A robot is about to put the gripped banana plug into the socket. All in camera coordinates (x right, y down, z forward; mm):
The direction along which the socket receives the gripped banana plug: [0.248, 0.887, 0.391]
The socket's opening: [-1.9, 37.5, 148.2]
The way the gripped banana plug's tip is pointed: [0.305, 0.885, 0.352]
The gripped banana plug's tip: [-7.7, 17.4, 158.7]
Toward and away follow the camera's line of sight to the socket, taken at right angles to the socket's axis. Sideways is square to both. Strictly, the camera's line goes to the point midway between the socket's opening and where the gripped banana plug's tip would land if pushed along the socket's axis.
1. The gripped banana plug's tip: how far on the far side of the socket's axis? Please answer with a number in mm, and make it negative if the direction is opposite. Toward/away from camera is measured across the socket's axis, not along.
18

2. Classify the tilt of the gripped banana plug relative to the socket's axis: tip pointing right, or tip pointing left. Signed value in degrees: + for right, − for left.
3

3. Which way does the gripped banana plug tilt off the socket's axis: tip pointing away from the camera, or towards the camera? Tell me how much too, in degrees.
Towards, 3 degrees
